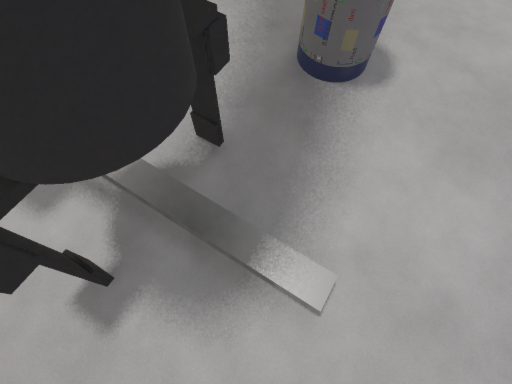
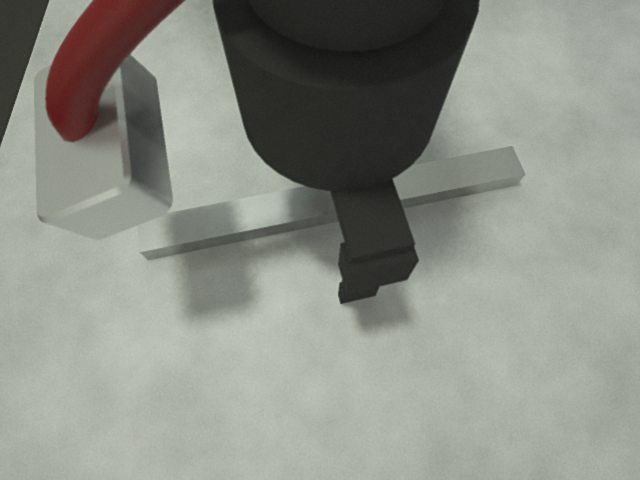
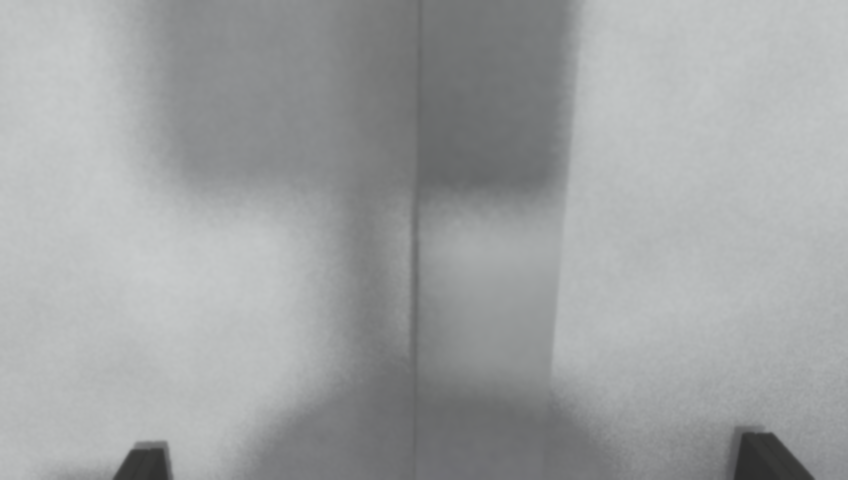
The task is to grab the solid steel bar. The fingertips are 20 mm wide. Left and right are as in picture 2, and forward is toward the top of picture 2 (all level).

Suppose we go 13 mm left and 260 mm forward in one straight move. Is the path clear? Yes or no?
No
